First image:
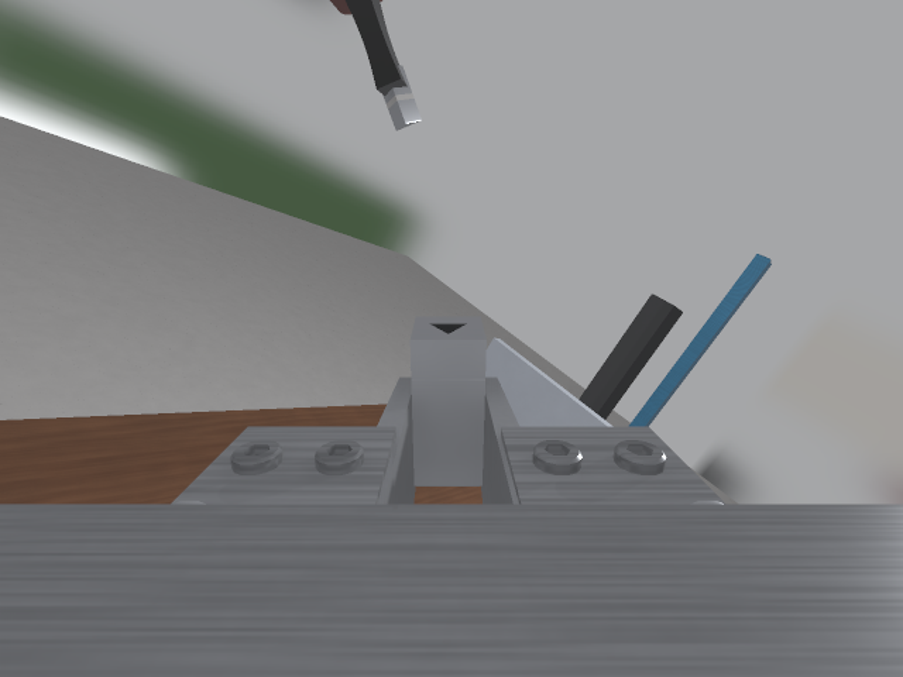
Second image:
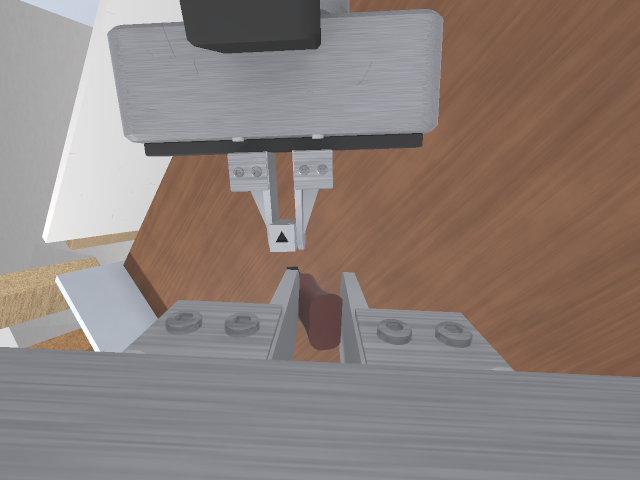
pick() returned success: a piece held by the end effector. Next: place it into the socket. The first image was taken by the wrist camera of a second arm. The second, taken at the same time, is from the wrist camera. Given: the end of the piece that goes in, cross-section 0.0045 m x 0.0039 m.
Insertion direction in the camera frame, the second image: [0.04, -0.15, 0.99]
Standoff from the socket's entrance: 30.3 mm
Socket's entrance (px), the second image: (282, 238)
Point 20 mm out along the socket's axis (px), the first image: (448, 194)
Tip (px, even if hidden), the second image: (288, 280)
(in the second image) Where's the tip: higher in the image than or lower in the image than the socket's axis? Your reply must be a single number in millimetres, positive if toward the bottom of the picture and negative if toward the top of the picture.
10.0
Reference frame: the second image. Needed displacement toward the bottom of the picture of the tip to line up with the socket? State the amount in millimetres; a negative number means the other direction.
-10.0
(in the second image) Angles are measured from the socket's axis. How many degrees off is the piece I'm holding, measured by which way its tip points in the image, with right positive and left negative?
-20°
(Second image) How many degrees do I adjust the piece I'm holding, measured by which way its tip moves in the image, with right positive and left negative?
20°
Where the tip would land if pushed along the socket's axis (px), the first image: (412, 310)
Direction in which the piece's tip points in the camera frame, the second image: [-0.31, -0.11, 0.94]
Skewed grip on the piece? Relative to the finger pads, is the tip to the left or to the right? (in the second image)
Left
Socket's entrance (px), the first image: (448, 327)
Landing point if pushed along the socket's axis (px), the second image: (297, 260)
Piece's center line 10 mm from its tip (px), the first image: (383, 56)
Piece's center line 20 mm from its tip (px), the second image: (303, 296)
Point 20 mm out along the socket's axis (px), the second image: (274, 246)
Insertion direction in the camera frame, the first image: [0.00, 0.95, 0.32]
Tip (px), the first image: (407, 125)
